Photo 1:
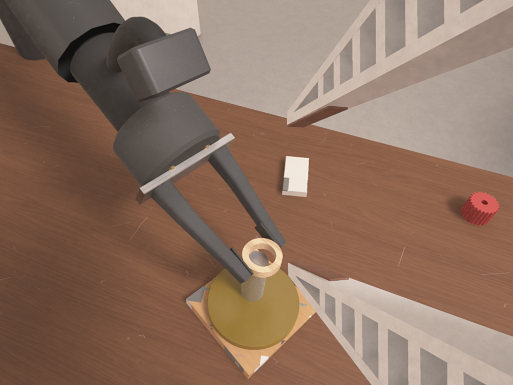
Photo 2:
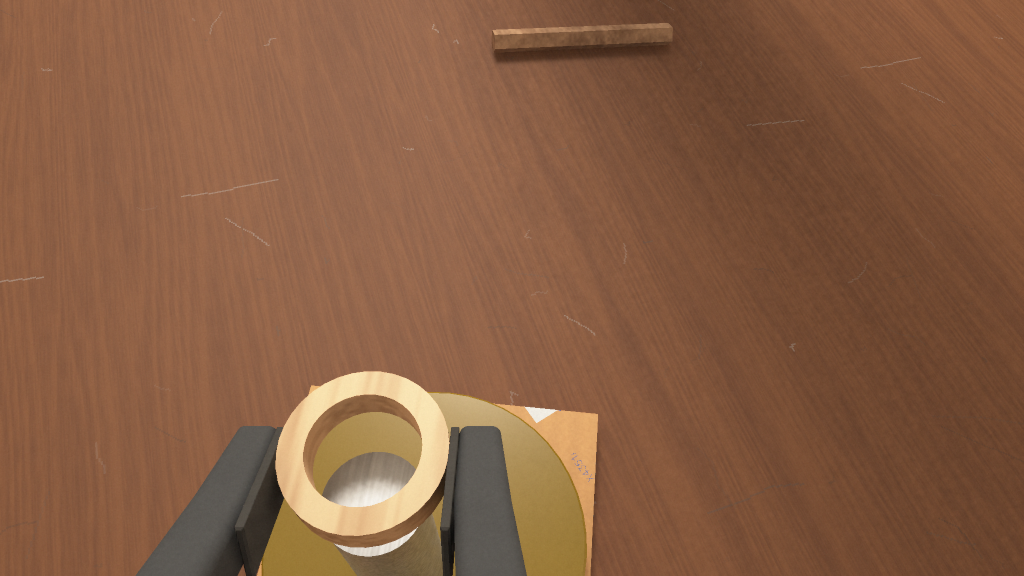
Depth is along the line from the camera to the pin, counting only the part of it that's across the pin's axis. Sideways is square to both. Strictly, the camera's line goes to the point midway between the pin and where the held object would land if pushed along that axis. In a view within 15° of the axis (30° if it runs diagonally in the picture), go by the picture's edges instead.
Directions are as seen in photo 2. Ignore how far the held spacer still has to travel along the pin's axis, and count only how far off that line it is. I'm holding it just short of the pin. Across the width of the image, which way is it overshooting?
To the right.
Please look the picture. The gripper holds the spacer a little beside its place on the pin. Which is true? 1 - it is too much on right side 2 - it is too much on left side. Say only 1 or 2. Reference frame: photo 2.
1
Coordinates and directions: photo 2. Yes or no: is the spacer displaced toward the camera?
No
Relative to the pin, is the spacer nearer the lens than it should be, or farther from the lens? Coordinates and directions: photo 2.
Farther
